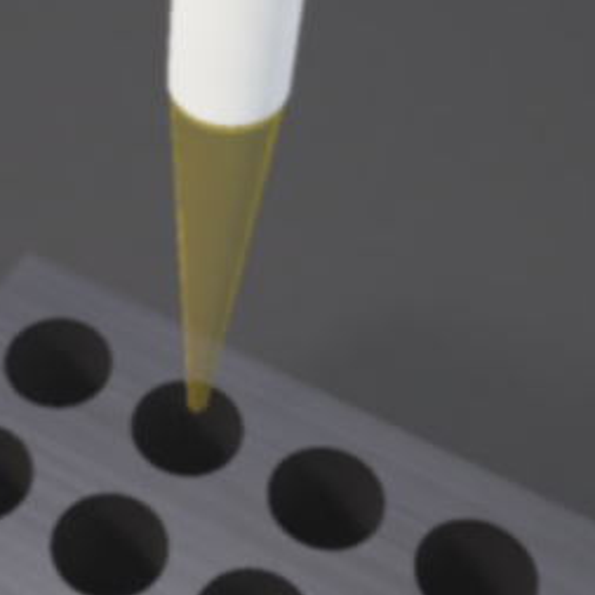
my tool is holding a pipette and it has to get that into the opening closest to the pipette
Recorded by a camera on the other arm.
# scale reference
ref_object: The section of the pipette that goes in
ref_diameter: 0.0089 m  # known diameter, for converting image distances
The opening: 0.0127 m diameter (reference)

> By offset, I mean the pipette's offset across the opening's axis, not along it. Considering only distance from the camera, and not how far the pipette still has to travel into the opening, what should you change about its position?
Move it farther from the camera
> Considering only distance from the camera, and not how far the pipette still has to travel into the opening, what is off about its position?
It is too close to the camera
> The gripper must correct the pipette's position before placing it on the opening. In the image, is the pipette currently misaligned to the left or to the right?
To the right
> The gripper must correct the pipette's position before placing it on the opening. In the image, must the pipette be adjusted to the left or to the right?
To the left
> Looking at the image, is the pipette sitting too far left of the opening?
No
